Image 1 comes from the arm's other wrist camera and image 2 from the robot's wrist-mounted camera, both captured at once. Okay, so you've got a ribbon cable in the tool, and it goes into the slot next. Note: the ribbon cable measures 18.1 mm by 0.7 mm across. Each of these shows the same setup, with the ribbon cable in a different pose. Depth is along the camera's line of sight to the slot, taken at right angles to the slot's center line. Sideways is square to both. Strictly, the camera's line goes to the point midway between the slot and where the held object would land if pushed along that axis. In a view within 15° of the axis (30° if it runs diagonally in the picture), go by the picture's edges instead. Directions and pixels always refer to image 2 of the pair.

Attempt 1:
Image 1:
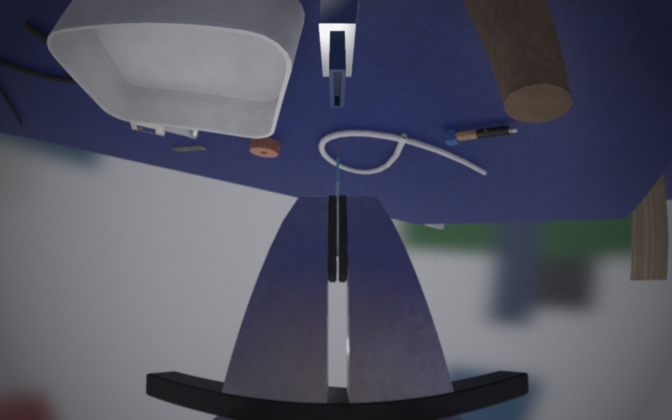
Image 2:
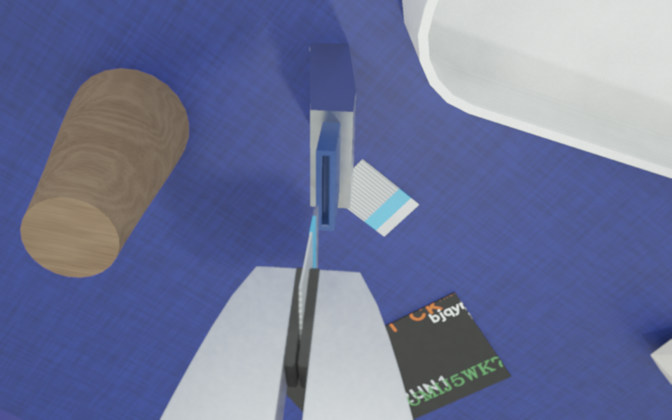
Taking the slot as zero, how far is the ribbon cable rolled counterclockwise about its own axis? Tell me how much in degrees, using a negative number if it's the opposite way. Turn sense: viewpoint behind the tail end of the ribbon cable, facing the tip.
0
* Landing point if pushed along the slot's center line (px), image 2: [325, 192]

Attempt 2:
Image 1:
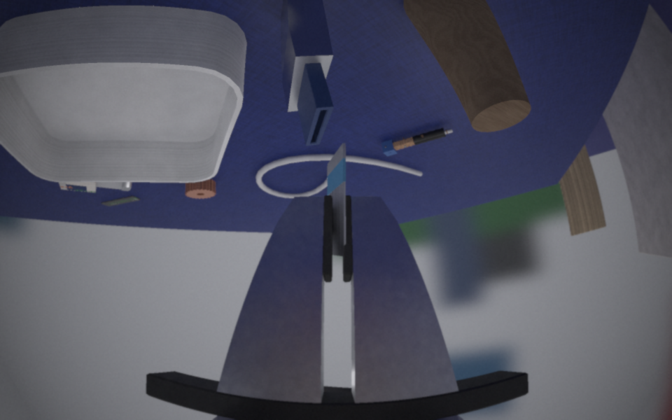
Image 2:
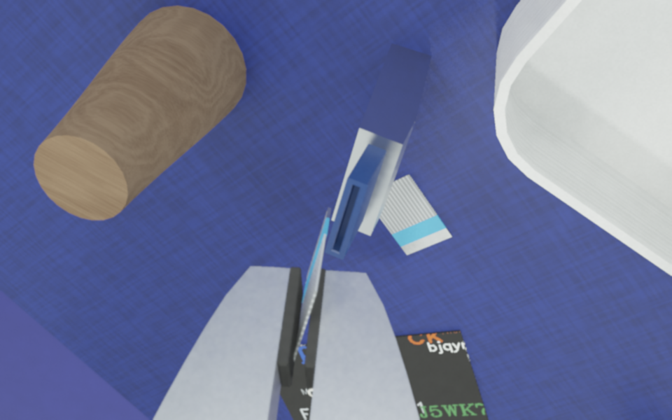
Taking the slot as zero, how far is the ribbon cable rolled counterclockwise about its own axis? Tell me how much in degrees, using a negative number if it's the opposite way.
0
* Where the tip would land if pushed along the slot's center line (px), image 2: [332, 218]

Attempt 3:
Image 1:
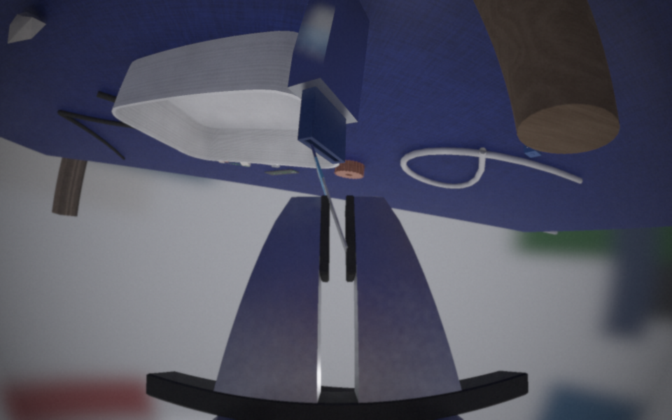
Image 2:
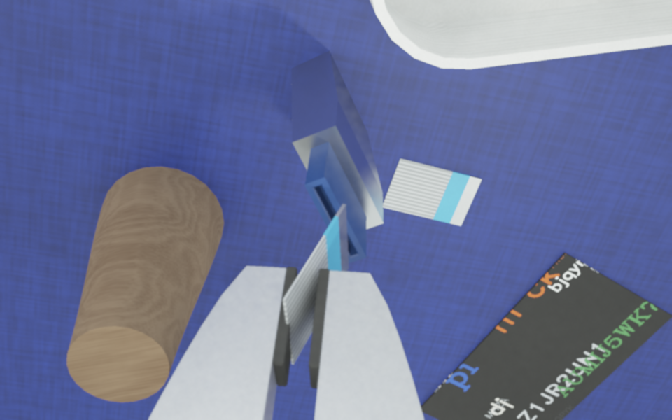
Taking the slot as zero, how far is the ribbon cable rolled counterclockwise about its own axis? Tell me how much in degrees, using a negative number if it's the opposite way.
-23
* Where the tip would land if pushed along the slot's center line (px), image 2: [346, 228]
